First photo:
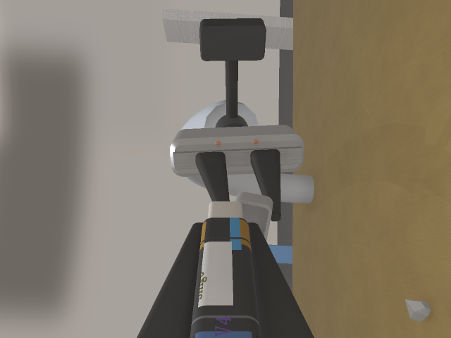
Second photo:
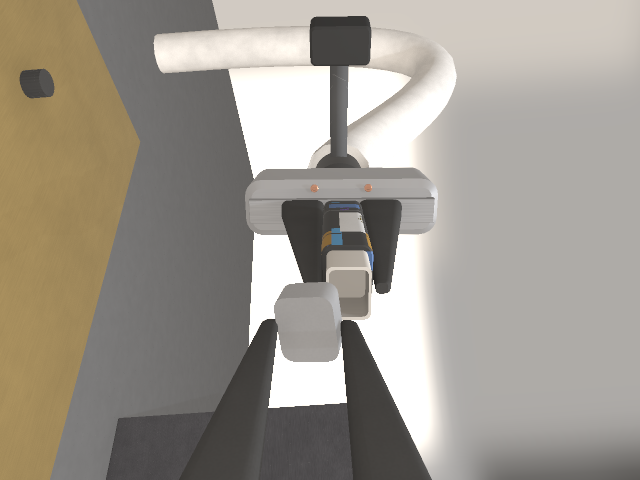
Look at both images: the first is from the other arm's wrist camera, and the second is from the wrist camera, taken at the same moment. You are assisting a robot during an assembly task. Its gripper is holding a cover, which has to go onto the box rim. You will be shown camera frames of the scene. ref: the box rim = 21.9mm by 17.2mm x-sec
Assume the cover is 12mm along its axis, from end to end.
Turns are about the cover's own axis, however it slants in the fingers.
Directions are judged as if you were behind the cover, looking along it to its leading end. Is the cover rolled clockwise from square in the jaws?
No
